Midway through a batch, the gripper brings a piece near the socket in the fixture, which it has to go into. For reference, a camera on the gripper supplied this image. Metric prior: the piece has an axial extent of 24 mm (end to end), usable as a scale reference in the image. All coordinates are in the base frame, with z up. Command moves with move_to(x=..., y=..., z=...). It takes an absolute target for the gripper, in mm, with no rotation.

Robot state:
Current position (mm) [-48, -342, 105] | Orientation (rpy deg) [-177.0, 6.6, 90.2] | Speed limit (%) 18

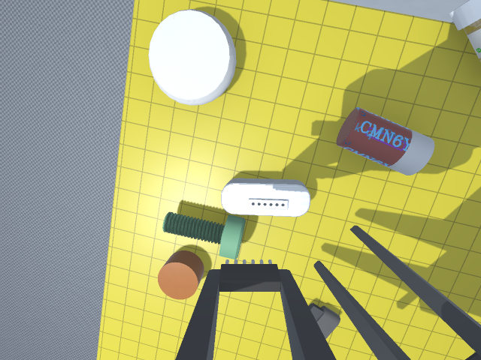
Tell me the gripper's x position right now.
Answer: -48 mm
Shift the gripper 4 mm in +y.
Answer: move_to(x=-48, y=-338, z=105)
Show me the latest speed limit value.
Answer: 18%
